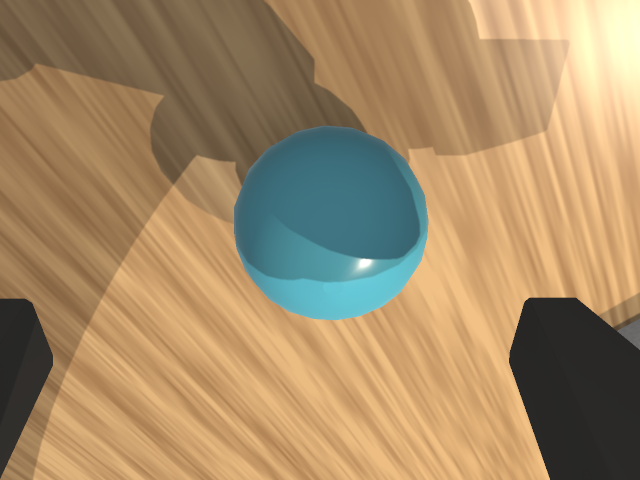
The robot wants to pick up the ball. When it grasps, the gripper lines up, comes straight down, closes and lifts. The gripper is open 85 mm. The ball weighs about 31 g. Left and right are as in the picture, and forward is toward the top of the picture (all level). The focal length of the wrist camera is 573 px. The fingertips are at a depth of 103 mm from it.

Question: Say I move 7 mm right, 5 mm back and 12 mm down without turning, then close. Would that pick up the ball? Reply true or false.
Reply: false
